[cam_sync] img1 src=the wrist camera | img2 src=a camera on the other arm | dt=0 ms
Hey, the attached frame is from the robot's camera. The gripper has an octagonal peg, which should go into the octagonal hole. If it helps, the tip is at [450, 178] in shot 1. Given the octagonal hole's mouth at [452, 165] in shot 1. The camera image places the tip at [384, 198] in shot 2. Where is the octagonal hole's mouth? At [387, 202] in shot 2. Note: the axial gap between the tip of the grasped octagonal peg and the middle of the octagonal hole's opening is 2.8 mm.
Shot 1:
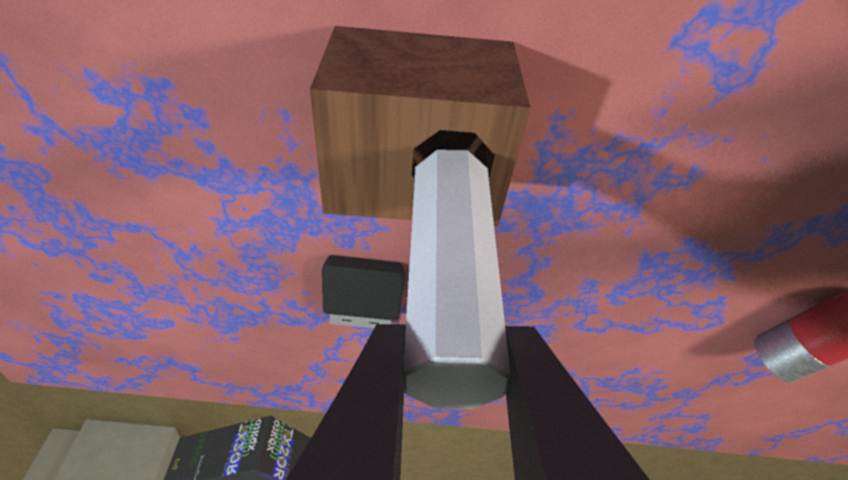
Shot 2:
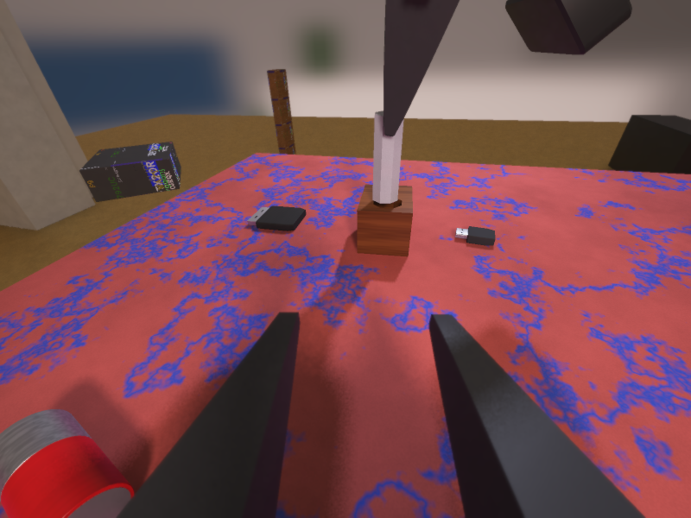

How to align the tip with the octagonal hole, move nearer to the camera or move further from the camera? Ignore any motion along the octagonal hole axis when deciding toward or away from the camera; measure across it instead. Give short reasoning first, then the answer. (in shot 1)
Shot 1: tip at [450, 178], octagonal hole at [452, 165]
Shot 2: tip at [384, 198], octagonal hole at [387, 202]
Let g be the gap along the axis, d the offset away from shot 1's camera, and s the offset to the right in shot 1
s ≈ -0.5 mm
In shot 1 it looks 3.4 mm out along the axis: 0.6 g + 0.8 d = 3.4
In shot 2 it looks 2.7 mm out along the axis: 0.91 g - 0.04 d - 0.4 s = 2.7
Solving: g = 2.8 mm, d = 2.1 mm
Final answer: nearer
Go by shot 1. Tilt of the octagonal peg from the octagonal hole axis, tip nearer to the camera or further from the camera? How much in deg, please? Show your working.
If it were straight, the octagonal peg would be seen about 38° from end-on
It's seen about 38° from end-on
Its back end leans 38 - 38 = 0°
Final answer: 0 degrees
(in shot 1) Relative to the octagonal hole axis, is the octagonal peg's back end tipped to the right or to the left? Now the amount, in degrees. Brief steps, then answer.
Tip at [450, 178]
50 mm back along its center line: [454, 333]
If it were straight, that would be at [454, 333]
The difference has a component of 0.0 px to the right
At about 4.96 px/mm, that's 0.0 / 4.96 = 0.0 mm
Its back end leans asin(0.0 / 50) = 0° that way
Final answer: 0 degrees
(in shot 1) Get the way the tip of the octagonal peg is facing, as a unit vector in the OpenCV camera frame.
[0.03, -0.72, 0.69]
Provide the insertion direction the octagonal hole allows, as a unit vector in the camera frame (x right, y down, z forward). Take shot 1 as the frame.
[0.03, -0.72, 0.69]
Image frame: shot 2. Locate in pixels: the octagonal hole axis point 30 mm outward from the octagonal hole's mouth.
[389, 164]
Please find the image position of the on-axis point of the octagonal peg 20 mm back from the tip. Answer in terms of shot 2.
[386, 173]
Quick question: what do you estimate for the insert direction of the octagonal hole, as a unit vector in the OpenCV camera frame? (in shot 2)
[0.03, 0.82, 0.57]
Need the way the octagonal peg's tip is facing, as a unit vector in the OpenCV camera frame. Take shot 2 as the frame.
[0.03, 0.82, 0.57]
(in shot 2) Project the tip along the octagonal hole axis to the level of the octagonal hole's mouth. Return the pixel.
[384, 202]
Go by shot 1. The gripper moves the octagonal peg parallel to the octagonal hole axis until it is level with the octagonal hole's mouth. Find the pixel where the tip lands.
[450, 171]
